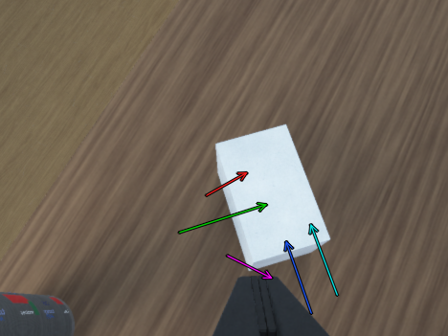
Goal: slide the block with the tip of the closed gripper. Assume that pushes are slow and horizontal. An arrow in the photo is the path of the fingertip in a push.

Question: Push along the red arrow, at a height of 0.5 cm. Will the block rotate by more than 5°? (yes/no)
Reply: yes
